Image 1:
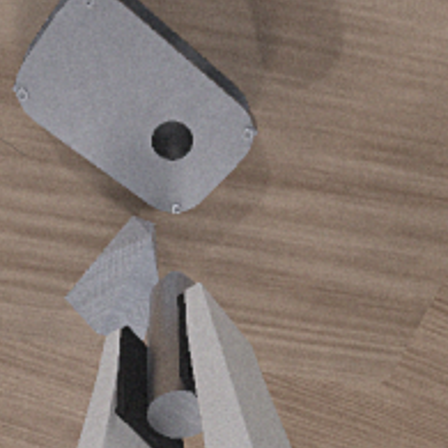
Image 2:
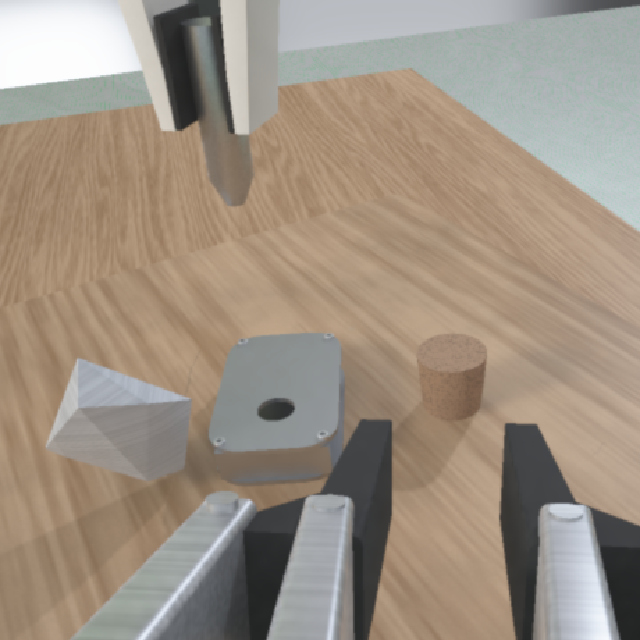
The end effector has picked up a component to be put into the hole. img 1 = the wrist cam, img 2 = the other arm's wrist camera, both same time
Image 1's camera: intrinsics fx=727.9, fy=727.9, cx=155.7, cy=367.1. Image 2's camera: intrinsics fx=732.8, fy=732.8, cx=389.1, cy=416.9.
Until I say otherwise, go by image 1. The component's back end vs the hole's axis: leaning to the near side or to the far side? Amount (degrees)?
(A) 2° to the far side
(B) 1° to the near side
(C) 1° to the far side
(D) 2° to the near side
D
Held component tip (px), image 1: (175, 280)
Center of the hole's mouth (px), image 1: (172, 141)
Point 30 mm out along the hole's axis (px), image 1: (173, 182)
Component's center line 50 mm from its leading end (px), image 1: (179, 410)
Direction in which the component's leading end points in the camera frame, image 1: [0.00, -0.65, 0.76]
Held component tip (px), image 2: (235, 202)
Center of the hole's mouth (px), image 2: (276, 409)
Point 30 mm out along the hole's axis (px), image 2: (263, 344)
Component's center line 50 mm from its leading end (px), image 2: (207, 27)
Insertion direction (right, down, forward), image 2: [0.06, 0.78, 0.62]
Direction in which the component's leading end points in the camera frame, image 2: [0.03, 0.80, 0.61]
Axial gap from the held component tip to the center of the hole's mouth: 83.6 mm
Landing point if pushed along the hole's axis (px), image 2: (276, 409)
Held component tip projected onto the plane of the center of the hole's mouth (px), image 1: (172, 141)
